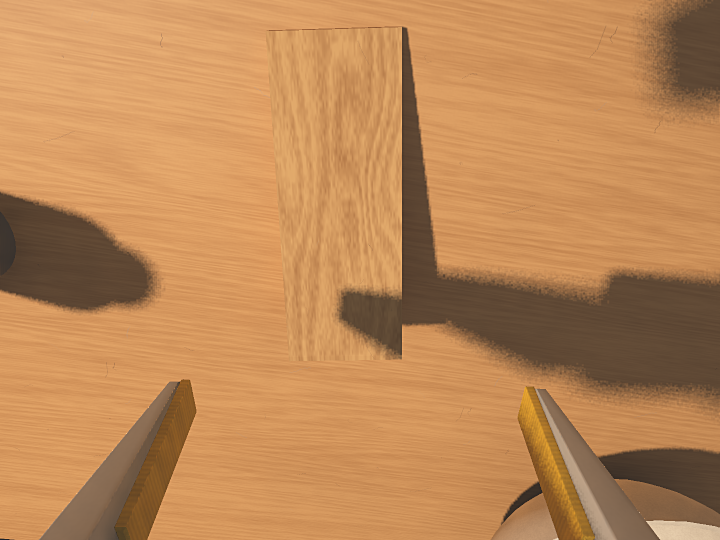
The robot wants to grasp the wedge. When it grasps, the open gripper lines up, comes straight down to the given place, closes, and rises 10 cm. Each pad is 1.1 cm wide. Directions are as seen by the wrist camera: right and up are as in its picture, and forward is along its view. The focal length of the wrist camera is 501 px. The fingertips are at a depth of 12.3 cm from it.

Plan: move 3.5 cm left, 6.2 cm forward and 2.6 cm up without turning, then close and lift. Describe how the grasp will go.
A finger hits the wedge on the way in.

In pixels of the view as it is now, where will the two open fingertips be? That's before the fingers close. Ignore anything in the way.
(154, 281) and (371, 286)

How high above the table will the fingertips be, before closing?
1.4 cm
